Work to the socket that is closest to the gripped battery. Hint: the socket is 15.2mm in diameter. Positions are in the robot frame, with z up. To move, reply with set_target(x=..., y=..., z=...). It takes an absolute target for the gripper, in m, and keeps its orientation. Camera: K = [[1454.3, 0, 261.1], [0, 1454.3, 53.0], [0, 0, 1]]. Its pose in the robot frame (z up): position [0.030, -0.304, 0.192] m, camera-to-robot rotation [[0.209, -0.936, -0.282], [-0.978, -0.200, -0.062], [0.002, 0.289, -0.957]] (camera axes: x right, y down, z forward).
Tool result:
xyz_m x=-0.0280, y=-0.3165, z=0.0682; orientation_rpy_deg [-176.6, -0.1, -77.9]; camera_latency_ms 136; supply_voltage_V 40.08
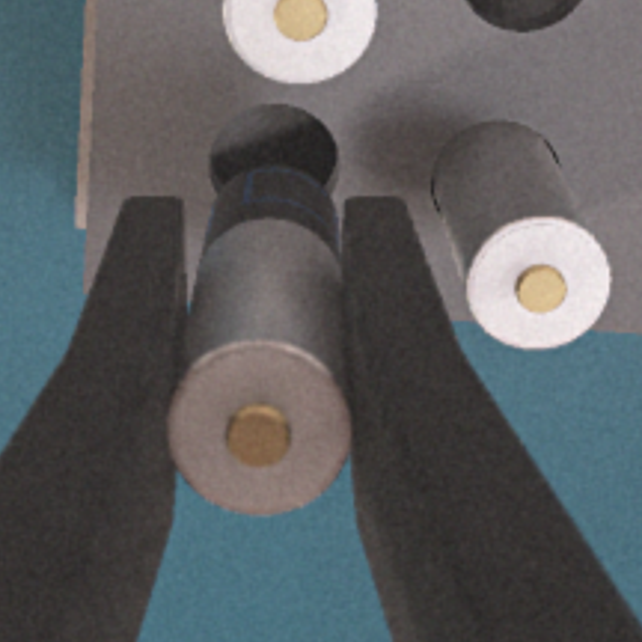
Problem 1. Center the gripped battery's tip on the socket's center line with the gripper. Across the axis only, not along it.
set_target(x=-0.0247, y=-0.3160, z=0.0682)
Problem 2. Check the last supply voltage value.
40.08 V
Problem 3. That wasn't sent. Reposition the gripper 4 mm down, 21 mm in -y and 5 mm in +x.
set_target(x=-0.0230, y=-0.3375, z=0.0642)
